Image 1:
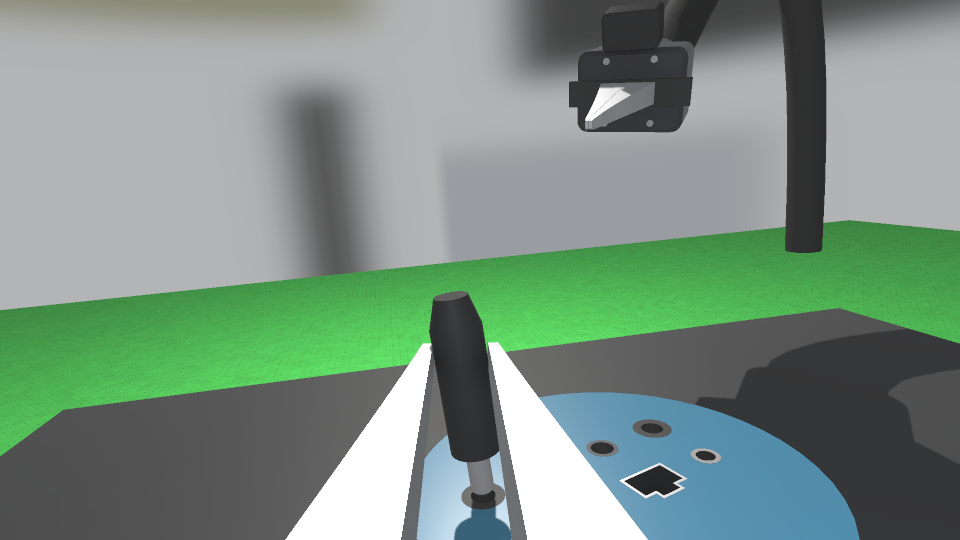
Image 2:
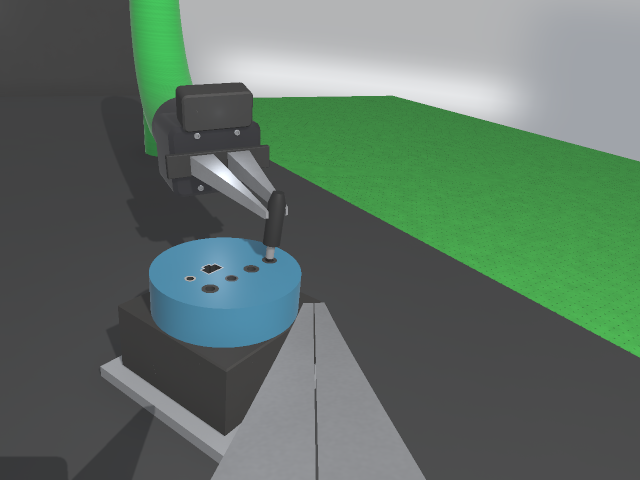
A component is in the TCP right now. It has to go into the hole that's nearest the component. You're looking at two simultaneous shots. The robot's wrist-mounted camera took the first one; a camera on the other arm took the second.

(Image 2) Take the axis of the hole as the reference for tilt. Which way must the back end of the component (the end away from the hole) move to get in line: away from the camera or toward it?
Toward it
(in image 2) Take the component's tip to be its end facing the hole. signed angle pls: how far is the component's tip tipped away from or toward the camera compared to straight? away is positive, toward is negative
-2°
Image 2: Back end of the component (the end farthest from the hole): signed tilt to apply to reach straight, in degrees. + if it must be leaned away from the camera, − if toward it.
-2°
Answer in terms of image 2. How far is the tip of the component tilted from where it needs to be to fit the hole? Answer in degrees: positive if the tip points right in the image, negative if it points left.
-4°
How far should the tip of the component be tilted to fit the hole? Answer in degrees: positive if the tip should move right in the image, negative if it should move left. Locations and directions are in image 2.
+4°
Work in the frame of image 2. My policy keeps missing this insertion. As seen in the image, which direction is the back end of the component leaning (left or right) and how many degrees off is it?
Right, 4 degrees
